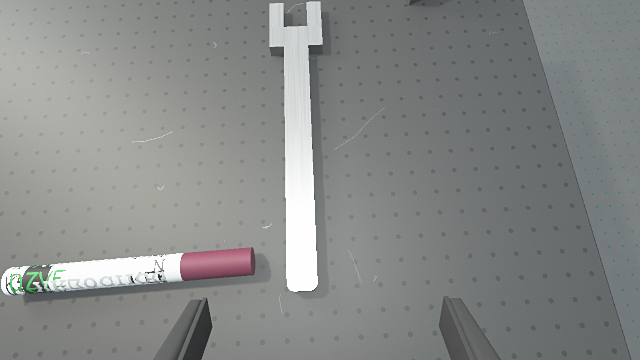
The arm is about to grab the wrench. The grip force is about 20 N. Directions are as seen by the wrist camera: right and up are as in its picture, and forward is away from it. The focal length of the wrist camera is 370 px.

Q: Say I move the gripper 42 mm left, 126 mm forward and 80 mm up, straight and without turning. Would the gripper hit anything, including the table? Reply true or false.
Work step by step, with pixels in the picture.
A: Path of the gripper's tip: (325, 311) to (255, 114)
Height above the table: 113 mm to 22 mm
Nothing is in the way.
Answer: false
